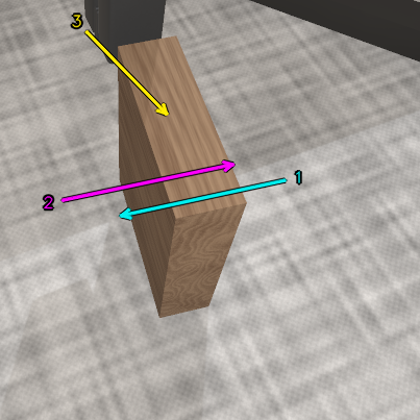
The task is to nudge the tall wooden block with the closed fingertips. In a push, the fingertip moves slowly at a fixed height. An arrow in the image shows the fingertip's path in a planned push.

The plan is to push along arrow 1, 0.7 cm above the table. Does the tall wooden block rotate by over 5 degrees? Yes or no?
Yes

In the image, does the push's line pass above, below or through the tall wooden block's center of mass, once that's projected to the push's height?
Above it

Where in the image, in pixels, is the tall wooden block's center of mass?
[167, 188]
